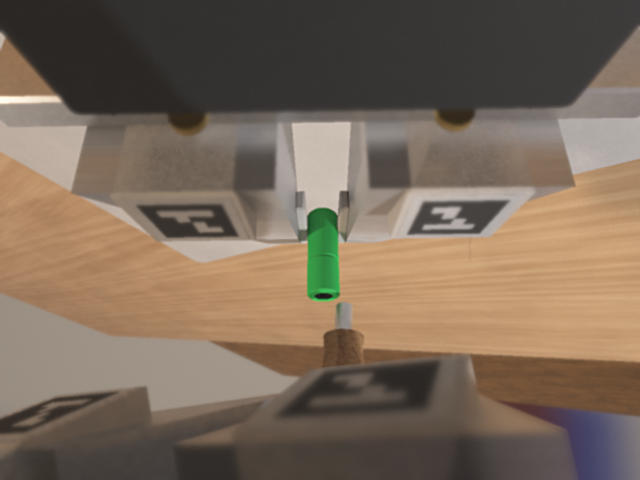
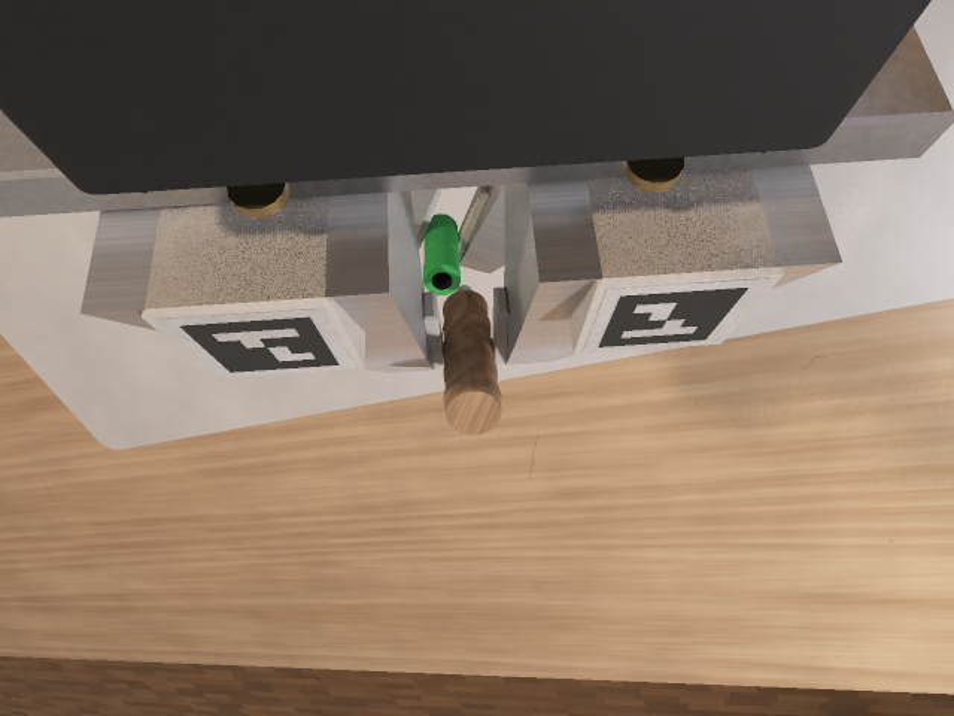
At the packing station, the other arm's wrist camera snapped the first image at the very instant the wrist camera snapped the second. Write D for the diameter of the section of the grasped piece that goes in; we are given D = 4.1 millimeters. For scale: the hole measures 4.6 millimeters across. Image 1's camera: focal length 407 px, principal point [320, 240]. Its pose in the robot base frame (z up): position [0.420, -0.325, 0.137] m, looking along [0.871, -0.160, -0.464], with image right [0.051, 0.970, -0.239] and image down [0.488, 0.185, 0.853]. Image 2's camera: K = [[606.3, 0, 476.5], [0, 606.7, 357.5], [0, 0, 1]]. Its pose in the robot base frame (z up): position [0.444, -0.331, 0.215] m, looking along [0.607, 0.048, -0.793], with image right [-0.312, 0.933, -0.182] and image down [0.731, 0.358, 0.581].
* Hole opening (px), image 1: [323, 296]
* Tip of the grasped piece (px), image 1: [343, 306]
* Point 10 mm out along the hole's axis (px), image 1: [324, 336]
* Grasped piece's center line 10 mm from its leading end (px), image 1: [343, 345]
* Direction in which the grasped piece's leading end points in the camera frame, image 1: [0.04, -0.80, 0.60]
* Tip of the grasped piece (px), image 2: [464, 293]
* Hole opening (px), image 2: [442, 281]
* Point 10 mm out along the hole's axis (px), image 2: [442, 308]
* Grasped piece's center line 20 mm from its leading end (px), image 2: [467, 340]
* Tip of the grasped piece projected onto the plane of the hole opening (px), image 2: [463, 286]
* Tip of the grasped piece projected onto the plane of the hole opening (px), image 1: [343, 295]
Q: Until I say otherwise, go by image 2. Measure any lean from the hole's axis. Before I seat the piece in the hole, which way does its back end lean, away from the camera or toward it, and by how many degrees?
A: Toward the camera, by 8 degrees.
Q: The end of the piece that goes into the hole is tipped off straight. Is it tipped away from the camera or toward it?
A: away
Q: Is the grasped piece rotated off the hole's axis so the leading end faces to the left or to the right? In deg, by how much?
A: 0 degrees
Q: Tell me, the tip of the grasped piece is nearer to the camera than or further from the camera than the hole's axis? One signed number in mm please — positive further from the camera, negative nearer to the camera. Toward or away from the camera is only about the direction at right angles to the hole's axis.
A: 1.5
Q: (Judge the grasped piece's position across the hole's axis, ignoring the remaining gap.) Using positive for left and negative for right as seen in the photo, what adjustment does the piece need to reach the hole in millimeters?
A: +4.6 mm
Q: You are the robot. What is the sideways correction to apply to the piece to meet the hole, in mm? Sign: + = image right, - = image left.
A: -4.6 mm
